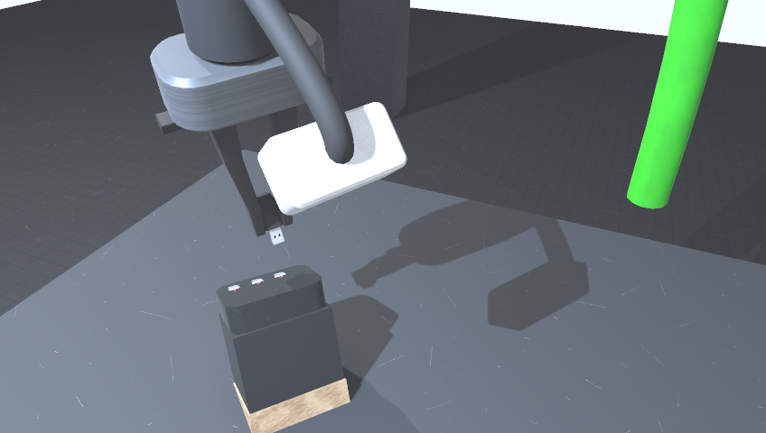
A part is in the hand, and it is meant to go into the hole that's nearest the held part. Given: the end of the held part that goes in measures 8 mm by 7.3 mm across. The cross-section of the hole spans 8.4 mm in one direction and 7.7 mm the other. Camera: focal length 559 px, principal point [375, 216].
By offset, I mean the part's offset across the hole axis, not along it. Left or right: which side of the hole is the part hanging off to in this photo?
right

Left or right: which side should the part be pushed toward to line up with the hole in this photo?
left

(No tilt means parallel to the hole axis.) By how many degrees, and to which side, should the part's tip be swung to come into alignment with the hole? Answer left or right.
7 degrees, left
